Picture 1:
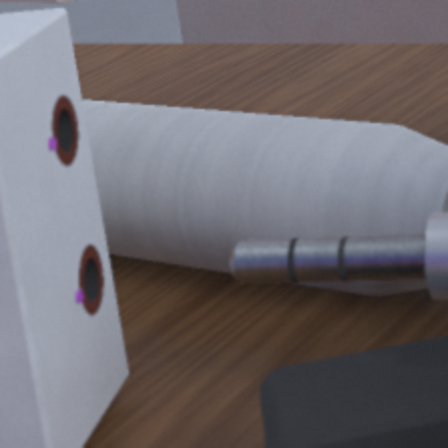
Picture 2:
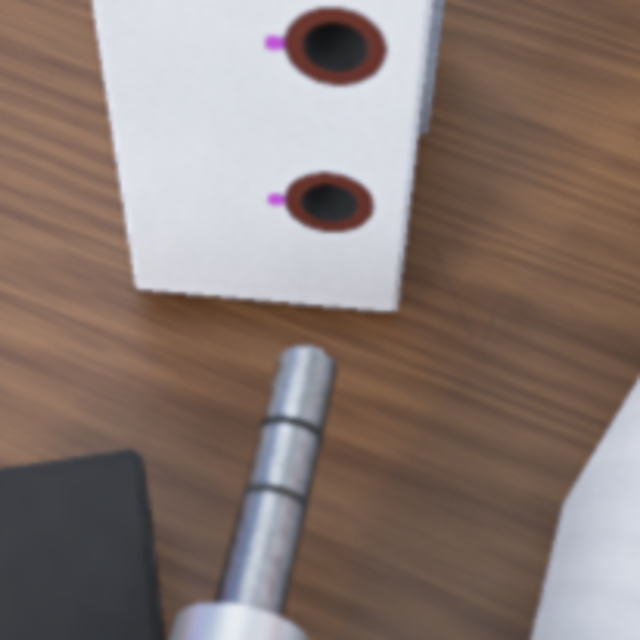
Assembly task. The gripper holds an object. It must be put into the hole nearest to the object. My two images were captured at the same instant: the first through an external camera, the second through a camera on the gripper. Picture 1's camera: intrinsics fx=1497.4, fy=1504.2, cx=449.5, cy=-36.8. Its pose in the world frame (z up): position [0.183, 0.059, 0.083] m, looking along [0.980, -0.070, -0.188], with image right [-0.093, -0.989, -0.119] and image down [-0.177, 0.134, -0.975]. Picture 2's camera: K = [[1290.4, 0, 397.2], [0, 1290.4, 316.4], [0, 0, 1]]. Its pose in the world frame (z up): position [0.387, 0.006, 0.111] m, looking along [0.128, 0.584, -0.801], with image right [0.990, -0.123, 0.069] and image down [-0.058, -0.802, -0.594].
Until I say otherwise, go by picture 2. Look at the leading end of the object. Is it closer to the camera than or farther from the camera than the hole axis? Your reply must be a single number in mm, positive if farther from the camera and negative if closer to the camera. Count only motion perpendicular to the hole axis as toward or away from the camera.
-1.0
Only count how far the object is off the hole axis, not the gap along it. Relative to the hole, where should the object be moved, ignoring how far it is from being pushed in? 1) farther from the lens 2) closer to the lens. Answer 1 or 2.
1
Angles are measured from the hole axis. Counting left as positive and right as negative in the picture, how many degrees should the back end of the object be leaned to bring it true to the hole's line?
-5°
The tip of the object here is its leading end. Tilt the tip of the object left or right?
Left
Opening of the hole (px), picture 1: [91, 279]
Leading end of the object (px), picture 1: [235, 262]
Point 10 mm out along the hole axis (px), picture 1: [156, 274]
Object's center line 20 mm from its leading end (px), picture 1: [367, 258]
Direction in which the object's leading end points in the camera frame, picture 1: [-0.98, 0.07, 0.20]
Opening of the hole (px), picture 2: [329, 203]
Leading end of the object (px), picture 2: [309, 358]
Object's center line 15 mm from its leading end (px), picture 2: [278, 486]
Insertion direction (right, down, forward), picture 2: [0.06, -0.80, 0.60]
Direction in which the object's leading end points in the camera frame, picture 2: [0.16, -0.79, 0.59]
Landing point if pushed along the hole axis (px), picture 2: [329, 197]
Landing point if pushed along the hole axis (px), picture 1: [90, 273]
